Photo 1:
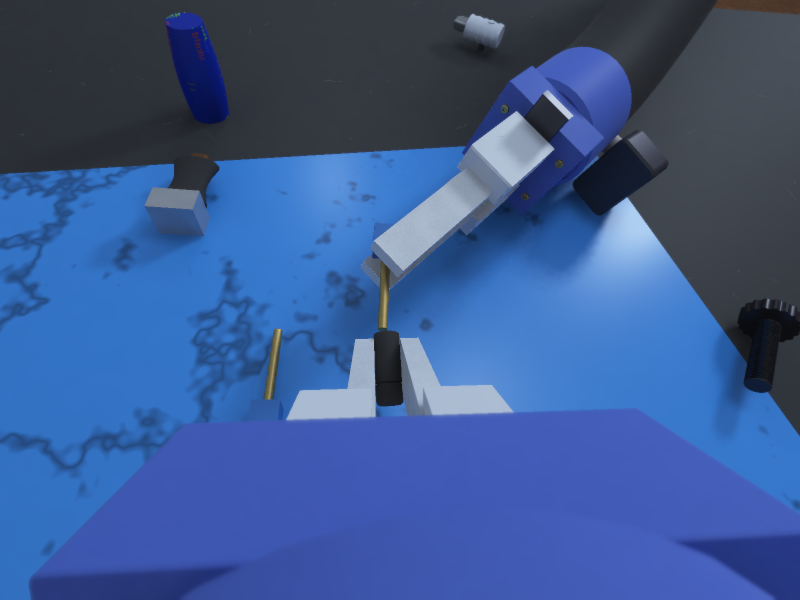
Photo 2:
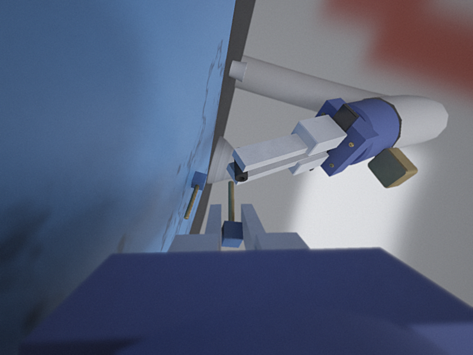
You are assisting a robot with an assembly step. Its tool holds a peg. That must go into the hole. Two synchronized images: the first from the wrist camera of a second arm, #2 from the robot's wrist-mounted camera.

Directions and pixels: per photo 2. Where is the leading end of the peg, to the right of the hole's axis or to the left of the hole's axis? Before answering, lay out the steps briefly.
Leading end at (231, 182), hole at (241, 178)
Gap along the axis ≈ 4.2 mm
Pushed straight in, it lands at (230, 178)
Its miss has a component of 10.4 px to the left
Scale that way ≈ 1.21 px/mm
Offset = 10.4 / 1.21 = 8.6 mm
Answer: Left
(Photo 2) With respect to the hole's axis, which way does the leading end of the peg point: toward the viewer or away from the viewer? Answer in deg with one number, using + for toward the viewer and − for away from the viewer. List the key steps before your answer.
If it were straight, the peg would be seen about 57° from end-on
It's seen about 51° from end-on
Its tail end leans 57 - 51 = 6° toward the viewer, so its leading end points away from the viewer
Answer: -6
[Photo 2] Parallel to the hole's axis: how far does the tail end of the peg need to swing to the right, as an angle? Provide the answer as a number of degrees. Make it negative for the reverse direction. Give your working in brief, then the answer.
Leading end at (231, 182)
50 mm back along its center line: (231, 239)
If it were straight, that would be at (232, 242)
The difference has a component of 0.5 px to the left
At about 1.46 px/mm, that's 0.5 / 1.46 = 0.3 mm
Its tail end leans asin(0.3 / 50) = 0° that way
Answer: 0
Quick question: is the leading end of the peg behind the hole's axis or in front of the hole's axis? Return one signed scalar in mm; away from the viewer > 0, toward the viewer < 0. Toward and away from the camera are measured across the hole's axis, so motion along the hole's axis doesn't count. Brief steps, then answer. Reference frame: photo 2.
Photo 2: leading end at (231, 182), hole at (241, 178)
Photo 1: leading end at (382, 329), hole at (386, 333)
Let g be the gap along the axis, d the offset away from photo 2's camera, and s the offset to the right in photo 2
s ≈ -8.6 mm
In photo 2 it looks 2.5 mm out along the axis: 0.83 g + 0.56 d + 0.01 s = 2.5
In photo 1 it looks -1.5 mm across the axis (right is positive): -0.94 d + 0.34 s = -1.5
Solving: g = 4.1 mm, d = -1.5 mm
Answer: -1.5
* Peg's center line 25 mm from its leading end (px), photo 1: (384, 280)
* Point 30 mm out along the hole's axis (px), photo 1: (382, 270)
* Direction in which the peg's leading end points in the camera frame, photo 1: [-0.03, 0.93, -0.37]
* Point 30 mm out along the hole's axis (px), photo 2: (243, 211)
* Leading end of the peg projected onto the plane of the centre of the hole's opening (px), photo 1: (383, 338)
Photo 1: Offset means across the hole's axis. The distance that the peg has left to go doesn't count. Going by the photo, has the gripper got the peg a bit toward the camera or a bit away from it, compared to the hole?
A bit away from the camera, 8.6 mm.
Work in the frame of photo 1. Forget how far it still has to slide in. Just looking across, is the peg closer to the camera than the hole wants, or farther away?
farther away
